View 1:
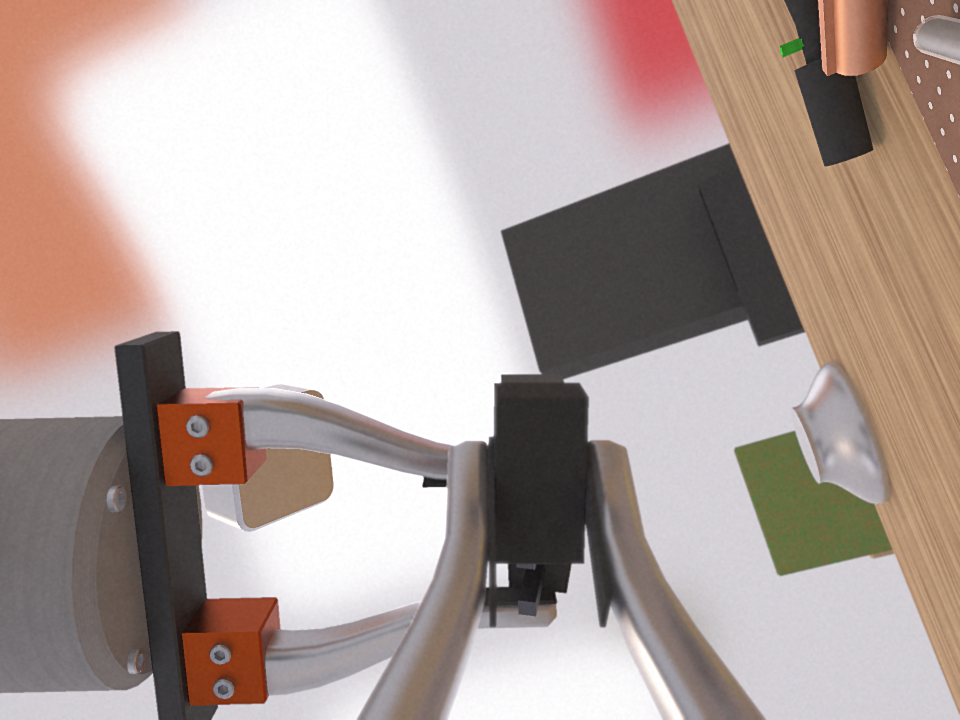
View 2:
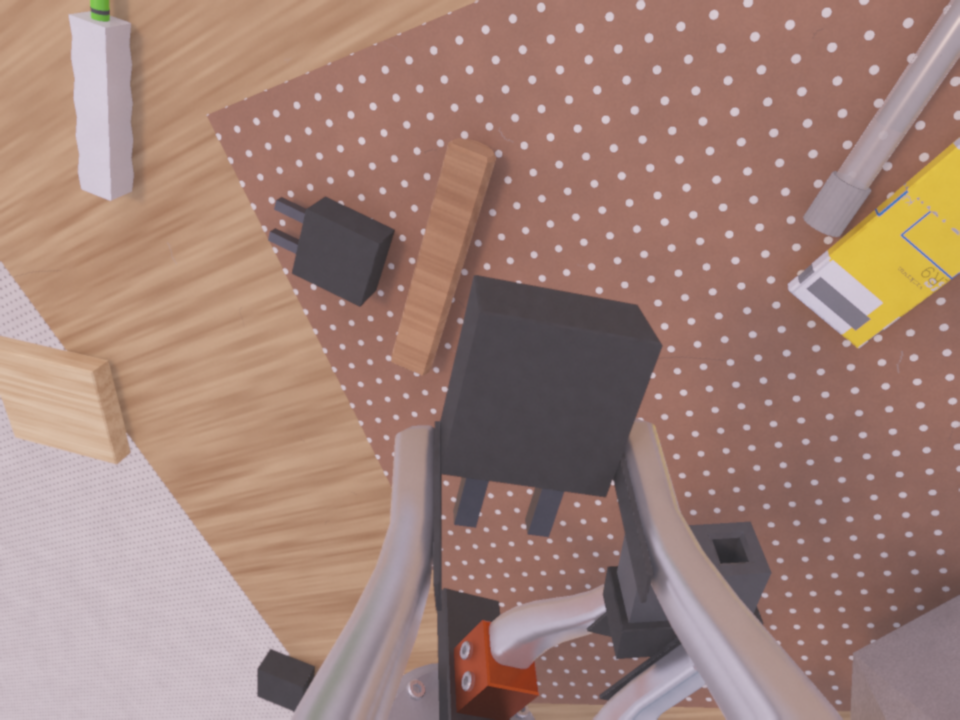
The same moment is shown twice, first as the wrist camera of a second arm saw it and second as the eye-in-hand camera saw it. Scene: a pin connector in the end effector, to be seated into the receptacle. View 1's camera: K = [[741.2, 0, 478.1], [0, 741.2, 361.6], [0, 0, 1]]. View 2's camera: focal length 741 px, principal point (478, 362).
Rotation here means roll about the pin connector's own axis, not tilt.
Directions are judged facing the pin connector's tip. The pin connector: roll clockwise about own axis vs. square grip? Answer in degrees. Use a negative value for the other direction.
+2
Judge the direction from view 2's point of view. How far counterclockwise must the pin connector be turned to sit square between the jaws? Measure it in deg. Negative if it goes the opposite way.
-2
